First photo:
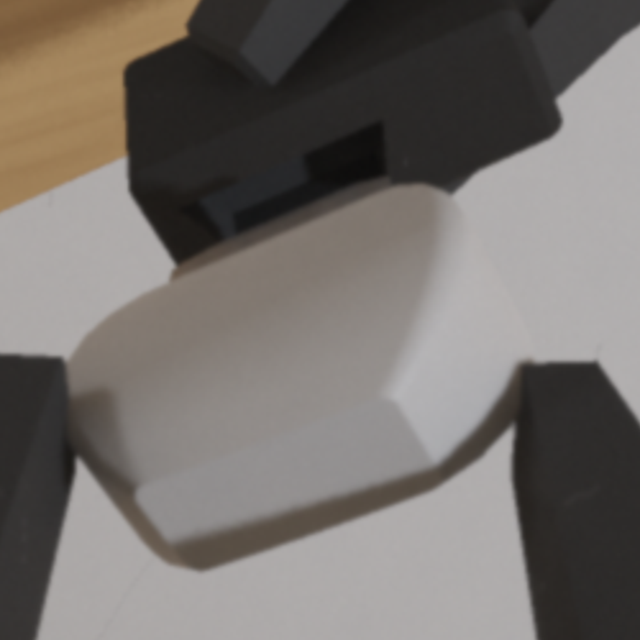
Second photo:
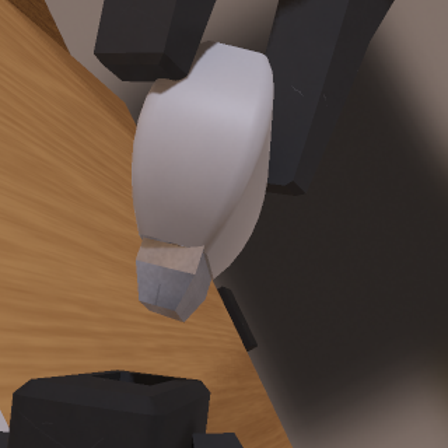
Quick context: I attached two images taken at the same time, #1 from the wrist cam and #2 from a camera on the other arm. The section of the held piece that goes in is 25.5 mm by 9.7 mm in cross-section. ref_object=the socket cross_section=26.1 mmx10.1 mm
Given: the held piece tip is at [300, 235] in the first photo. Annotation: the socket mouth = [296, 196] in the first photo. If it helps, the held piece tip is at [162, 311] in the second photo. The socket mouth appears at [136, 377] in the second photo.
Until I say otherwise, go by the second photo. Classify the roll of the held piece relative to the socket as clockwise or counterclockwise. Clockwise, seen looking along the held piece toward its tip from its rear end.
counterclockwise

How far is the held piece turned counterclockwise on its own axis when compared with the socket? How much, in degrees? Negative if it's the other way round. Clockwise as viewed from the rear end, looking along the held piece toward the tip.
3

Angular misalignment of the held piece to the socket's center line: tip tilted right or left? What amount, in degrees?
left, 12 degrees

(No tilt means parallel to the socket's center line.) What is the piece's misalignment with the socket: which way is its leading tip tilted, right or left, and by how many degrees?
Left, 12 degrees

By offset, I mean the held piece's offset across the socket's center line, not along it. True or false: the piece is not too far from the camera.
True

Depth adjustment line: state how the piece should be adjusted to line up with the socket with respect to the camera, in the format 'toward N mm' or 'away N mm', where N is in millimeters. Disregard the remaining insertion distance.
away 0.7 mm

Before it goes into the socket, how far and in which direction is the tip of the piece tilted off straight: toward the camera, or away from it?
3° toward the camera

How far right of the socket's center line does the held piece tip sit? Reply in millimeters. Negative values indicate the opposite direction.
2.9
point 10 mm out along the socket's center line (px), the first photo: [308, 247]
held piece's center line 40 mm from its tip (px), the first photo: [288, 467]
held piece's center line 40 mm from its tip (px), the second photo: [232, 92]
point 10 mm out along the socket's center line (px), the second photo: [143, 317]
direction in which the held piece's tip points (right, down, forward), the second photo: [-0.31, 0.93, -0.17]
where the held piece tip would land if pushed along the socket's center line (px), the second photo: [154, 380]
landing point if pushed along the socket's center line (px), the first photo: [287, 177]

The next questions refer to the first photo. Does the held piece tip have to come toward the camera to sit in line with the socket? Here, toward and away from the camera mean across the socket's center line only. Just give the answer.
no
